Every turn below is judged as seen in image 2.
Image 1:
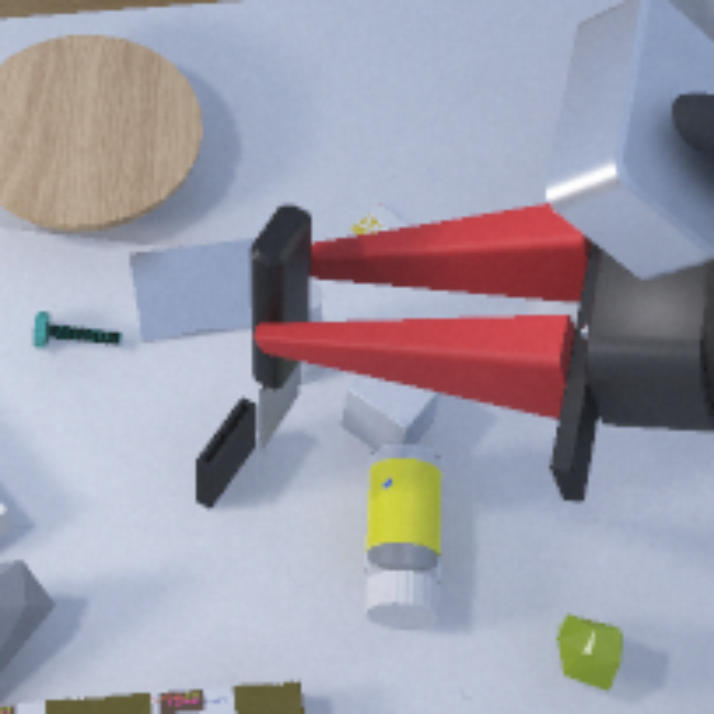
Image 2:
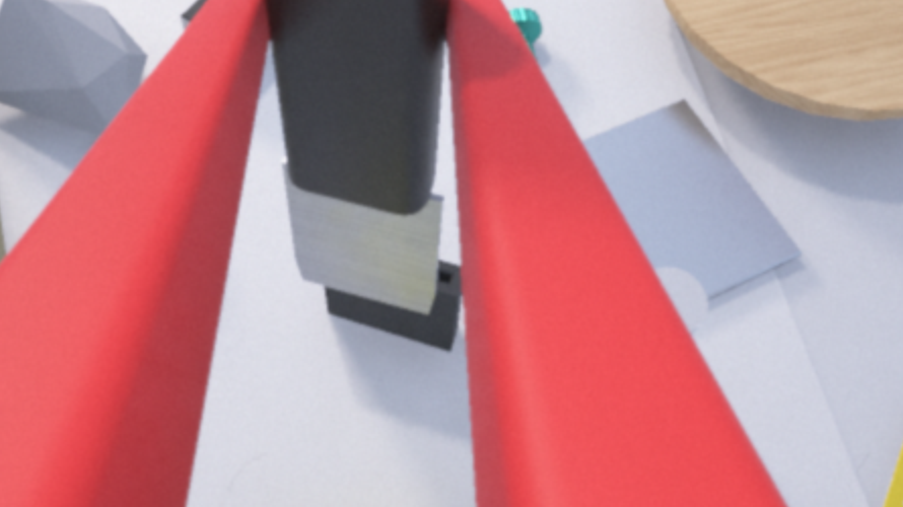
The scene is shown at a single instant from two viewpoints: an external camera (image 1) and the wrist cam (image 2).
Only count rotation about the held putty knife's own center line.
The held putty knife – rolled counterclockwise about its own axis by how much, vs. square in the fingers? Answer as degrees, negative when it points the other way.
-16

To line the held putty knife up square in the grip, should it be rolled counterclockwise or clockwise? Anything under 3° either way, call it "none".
Counterclockwise
